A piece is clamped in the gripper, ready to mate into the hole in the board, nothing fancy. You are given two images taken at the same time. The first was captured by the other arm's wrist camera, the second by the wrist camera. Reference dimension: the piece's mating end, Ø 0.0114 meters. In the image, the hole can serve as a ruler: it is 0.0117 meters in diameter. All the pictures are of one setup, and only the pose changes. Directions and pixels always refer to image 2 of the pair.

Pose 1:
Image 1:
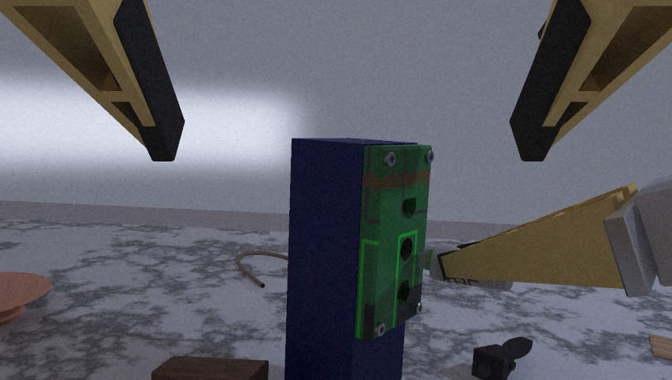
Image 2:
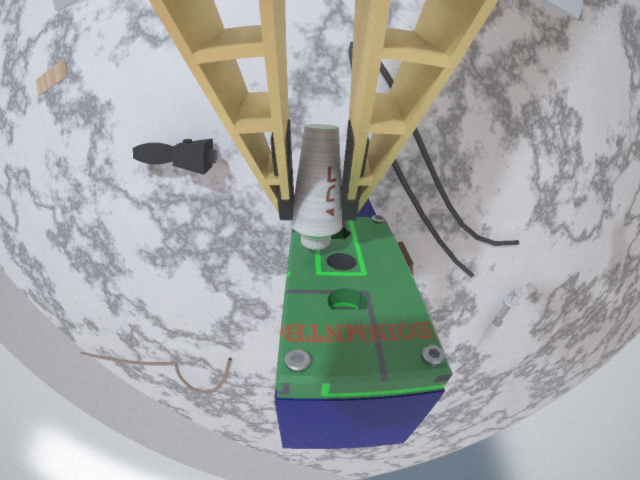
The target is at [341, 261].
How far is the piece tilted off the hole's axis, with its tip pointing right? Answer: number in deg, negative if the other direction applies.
-0.7
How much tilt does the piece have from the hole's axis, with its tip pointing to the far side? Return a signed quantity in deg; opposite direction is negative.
-0.4
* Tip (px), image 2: [315, 242]

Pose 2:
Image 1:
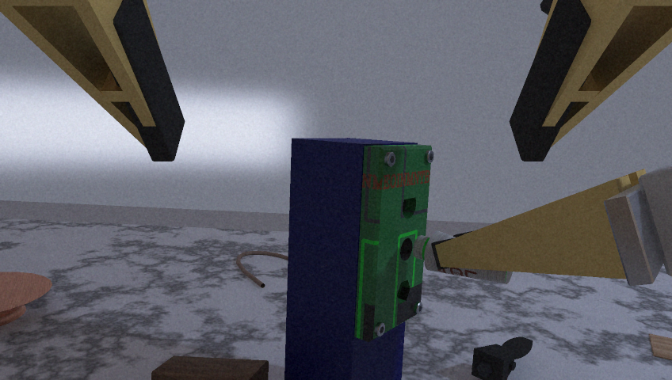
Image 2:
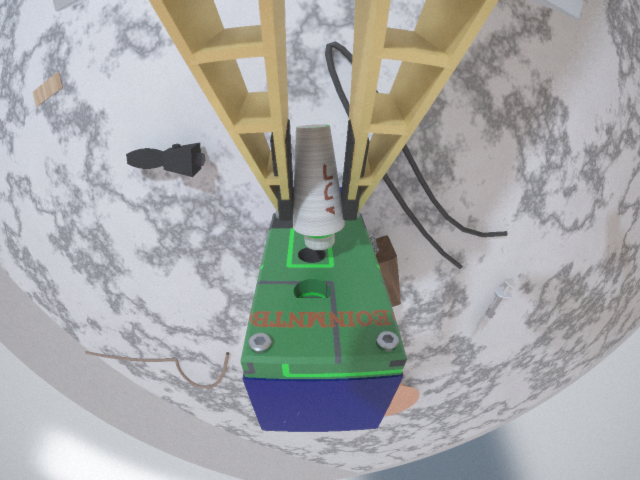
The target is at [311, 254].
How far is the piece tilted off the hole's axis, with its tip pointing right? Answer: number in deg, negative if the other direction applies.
3.6
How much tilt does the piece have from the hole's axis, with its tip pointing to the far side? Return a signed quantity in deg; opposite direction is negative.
-3.5
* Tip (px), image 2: [319, 243]

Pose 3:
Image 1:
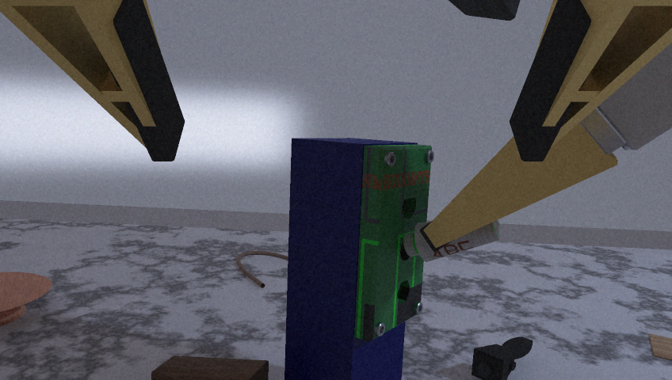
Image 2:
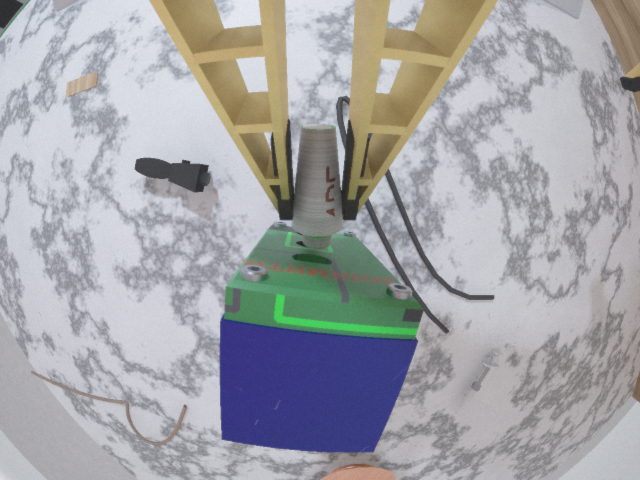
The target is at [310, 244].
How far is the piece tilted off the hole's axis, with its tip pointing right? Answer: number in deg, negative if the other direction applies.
7.1
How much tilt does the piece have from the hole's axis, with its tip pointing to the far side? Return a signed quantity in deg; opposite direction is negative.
21.1
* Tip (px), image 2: [317, 241]
